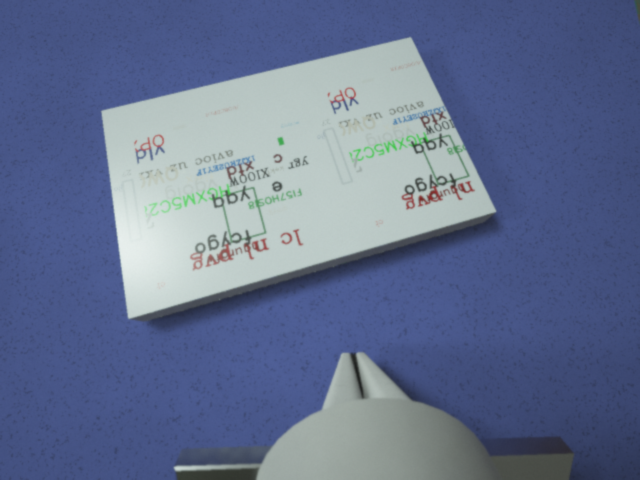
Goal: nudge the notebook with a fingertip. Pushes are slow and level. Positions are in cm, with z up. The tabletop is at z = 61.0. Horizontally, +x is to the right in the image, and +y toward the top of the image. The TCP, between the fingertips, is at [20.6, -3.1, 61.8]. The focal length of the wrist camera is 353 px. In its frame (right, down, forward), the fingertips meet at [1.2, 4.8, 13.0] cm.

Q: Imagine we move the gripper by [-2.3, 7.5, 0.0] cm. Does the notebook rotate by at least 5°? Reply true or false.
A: false

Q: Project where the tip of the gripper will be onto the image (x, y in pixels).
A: [295, 186]

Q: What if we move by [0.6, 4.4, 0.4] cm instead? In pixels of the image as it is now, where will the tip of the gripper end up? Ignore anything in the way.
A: [366, 253]

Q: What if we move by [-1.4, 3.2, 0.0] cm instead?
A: [315, 286]

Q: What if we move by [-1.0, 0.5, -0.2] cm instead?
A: [326, 356]
